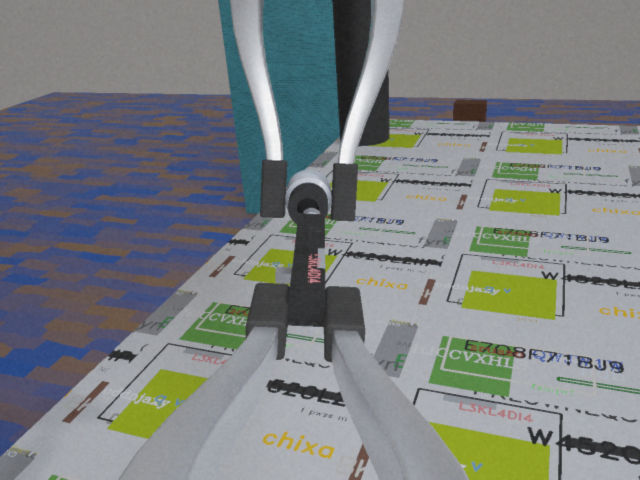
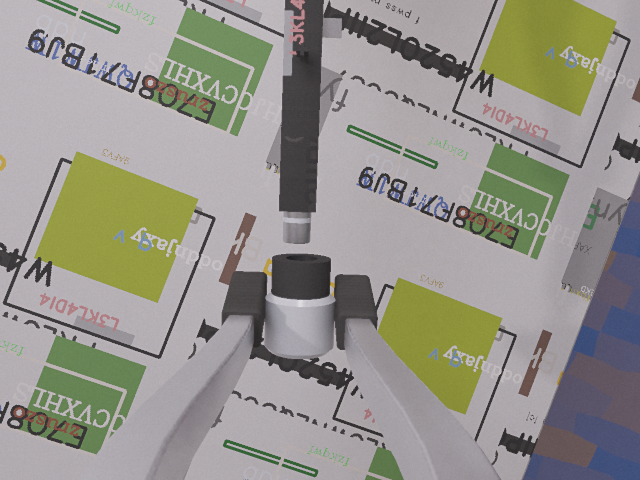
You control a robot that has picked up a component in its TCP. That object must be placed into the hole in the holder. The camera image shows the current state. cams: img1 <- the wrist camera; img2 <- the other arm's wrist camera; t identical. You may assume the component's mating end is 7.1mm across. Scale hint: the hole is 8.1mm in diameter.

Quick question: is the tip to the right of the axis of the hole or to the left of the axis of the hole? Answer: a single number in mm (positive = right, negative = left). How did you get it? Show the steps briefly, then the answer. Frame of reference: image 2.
Tip at (296, 241), hole at (301, 258)
Gap along the axis ≈ 3.8 mm
Pushed straight in, it lands at (296, 256)
Its miss has a component of 5.7 px left
Scale that way ≈ 3.92 px/mm
Offset = 5.7 / 3.92 = 1.5 mm
Answer: -1.5
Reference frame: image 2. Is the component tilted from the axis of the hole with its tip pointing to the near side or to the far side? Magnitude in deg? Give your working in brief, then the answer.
If it were straight, the component would be seen about 82° from end-on
It's seen about 82° from end-on
Its tail end leans 82 - 82 = 0°
Answer: 0°
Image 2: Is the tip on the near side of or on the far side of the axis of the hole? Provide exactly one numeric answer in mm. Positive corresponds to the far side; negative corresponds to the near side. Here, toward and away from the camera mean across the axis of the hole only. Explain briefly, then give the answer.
Image 2: tip at (296, 241), hole at (301, 258)
Image 1: tip at (311, 217), hole at (307, 208)
Let g be the gap along the axis, d the offset away from image 2's camera, and s the offset to the right in image 2
s ≈ -1.5 mm
In image 2 it looks 4.1 mm out along the axis: 0.99 g + 0.17 d = 4.1
In image 1 it looks 3.0 mm out along the axis: 0.31 g + 0.95 d + 0.02 s = 3.0
Solving: g = 3.8 mm, d = 1.9 mm
Answer: 1.9
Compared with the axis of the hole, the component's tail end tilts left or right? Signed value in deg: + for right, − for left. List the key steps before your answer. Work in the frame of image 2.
Tip at (296, 241)
50 mm back along its center line: (303, 40)
If it were straight, that would be at (302, 40)
The difference has a component of 0.7 px right
At about 4.08 px/mm, that's 0.7 / 4.08 = 0.2 mm
Its tail end leans asin(0.2 / 50) = 0° that way
Answer: 0
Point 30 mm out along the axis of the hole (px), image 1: (306, 236)
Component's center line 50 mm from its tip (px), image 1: (308, 271)
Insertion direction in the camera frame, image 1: [0.01, -0.35, 0.94]
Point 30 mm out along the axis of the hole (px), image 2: (305, 138)
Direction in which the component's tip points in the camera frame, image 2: [-0.04, 0.99, 0.13]
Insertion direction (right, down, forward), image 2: [-0.03, 0.99, 0.13]
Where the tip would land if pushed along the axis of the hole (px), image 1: (311, 213)
